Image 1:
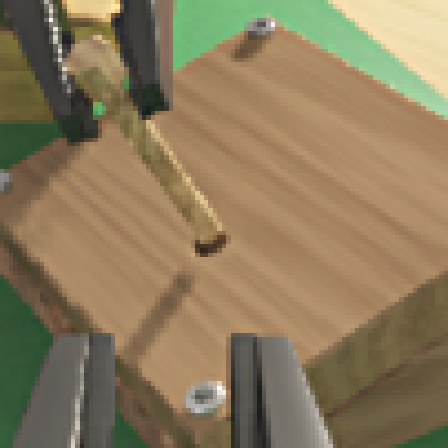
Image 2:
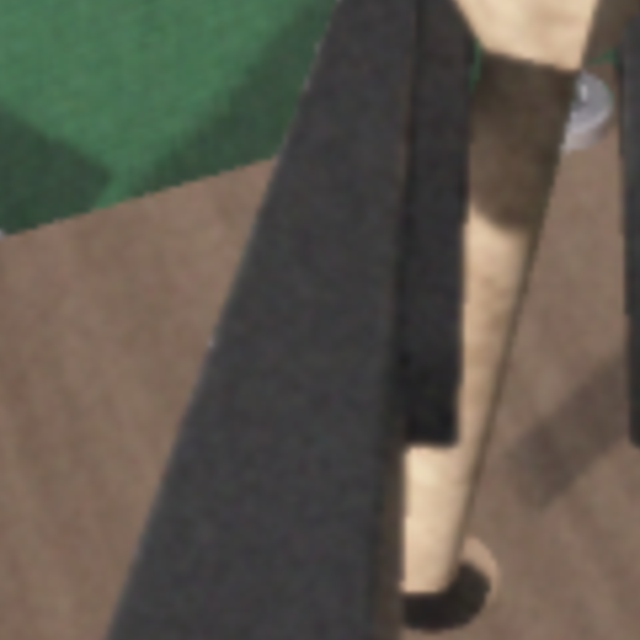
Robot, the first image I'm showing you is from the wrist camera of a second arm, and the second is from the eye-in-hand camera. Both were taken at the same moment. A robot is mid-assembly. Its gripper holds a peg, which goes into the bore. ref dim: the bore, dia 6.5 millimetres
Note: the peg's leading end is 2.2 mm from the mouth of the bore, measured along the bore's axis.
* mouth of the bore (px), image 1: [208, 242]
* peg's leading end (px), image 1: [209, 232]
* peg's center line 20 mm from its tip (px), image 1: [159, 160]
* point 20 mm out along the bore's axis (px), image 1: [180, 157]
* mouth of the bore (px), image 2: [434, 580]
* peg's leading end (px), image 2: [417, 561]
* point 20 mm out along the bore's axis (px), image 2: [405, 355]
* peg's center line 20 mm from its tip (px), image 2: [474, 311]
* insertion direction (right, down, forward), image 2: [0.04, 0.74, 0.68]
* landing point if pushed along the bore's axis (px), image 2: [420, 582]
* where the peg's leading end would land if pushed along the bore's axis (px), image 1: [212, 241]

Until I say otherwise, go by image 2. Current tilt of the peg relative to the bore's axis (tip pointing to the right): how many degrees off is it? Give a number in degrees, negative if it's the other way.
-13

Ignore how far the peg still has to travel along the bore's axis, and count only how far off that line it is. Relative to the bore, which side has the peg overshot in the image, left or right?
Left

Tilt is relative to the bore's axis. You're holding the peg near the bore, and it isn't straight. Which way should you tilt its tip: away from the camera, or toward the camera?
away

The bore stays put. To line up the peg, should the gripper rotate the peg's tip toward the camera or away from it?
Rotate the tip 3° away from the camera.
